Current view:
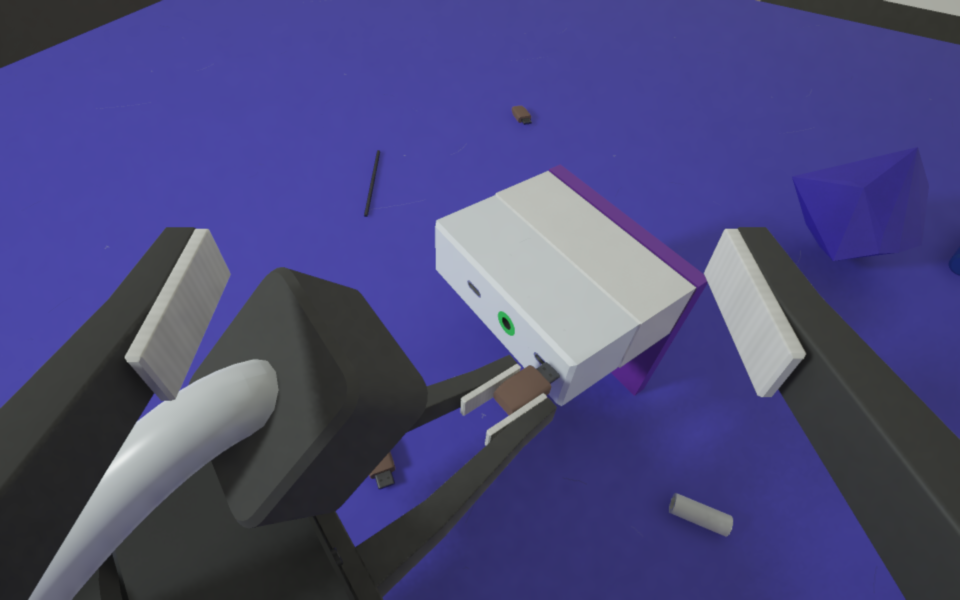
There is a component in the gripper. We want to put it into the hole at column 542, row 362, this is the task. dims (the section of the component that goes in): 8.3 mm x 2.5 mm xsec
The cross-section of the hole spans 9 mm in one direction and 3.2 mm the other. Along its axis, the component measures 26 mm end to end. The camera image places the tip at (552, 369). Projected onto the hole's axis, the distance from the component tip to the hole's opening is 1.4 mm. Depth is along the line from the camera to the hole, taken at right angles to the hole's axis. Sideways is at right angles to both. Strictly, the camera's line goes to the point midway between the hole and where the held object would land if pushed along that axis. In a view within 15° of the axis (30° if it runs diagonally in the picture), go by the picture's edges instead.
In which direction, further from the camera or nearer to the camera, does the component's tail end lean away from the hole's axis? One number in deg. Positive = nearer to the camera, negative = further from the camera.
+2
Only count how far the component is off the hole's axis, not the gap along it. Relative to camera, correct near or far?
Far
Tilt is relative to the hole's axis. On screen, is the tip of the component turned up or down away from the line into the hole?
up
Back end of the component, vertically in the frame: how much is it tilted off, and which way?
2°, down
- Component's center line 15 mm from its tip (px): (524, 389)
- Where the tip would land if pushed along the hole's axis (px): (555, 367)
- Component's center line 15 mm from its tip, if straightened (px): (523, 388)
